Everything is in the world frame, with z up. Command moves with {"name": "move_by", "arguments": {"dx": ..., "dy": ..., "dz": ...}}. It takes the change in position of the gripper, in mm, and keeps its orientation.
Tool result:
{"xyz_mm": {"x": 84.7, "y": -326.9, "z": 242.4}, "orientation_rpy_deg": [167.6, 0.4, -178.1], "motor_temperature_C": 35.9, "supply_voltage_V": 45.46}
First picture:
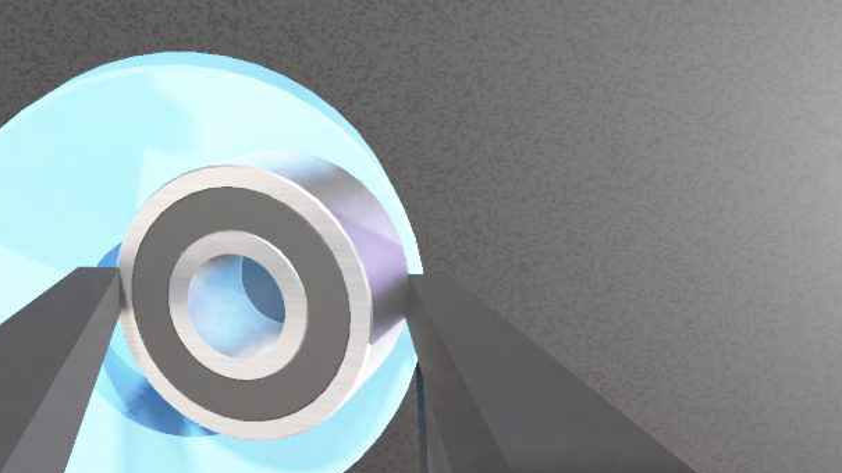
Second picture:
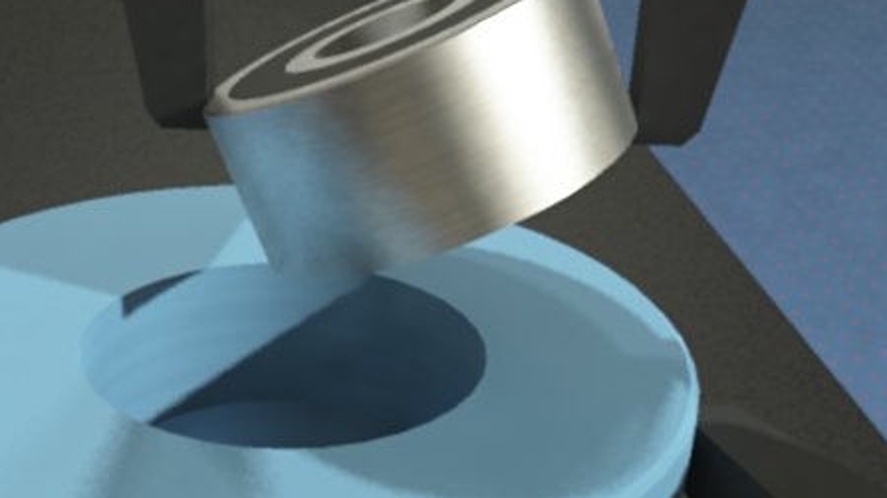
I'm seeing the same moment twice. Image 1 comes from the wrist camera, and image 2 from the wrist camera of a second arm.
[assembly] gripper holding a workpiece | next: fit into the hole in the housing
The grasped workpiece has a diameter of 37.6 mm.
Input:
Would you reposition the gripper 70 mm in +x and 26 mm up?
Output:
{"name": "move_by", "arguments": {"dx": 70.0, "dy": 0.0, "dz": 26.0}}
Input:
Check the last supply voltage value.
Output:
45.46 V
